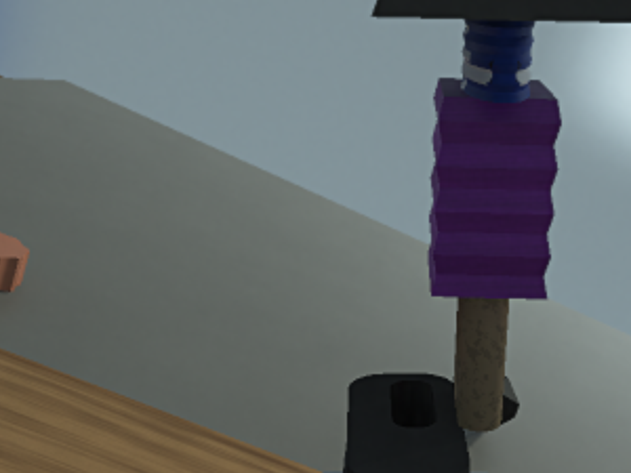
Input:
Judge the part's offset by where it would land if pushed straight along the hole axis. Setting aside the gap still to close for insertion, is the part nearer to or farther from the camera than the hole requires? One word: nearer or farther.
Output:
nearer
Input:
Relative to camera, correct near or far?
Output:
Far
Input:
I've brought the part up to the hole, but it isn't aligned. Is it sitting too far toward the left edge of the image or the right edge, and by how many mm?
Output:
The right edge, 11.2 mm
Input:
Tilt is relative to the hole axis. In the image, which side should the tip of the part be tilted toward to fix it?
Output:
Right
